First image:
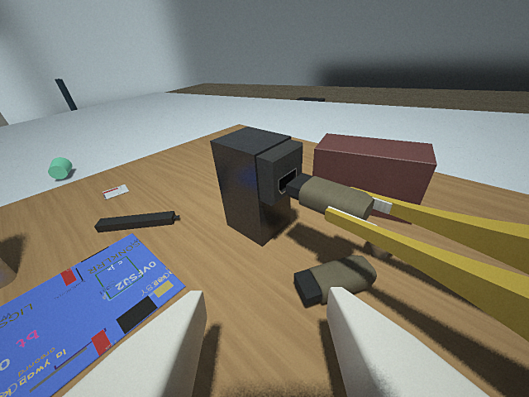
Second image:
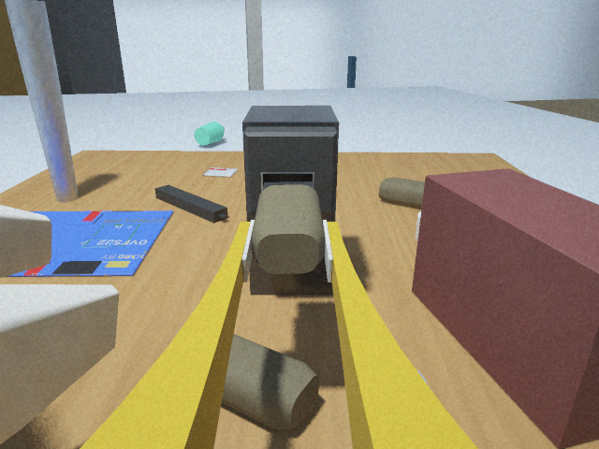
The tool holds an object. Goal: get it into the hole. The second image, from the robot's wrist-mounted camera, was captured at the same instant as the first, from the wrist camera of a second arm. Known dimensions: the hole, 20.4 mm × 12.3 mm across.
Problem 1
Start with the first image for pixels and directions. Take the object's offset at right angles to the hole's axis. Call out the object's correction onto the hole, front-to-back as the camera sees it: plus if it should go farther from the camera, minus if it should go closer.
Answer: -1.3 mm

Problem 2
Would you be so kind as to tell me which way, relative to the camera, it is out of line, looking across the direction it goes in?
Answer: Away from the camera

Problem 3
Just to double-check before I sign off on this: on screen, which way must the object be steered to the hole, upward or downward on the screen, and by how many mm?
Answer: Upward, 0.8 mm

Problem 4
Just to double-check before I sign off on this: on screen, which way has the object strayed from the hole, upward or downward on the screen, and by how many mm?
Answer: Downward, 0.8 mm

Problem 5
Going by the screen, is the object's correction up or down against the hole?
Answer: The correction is up on the screen.
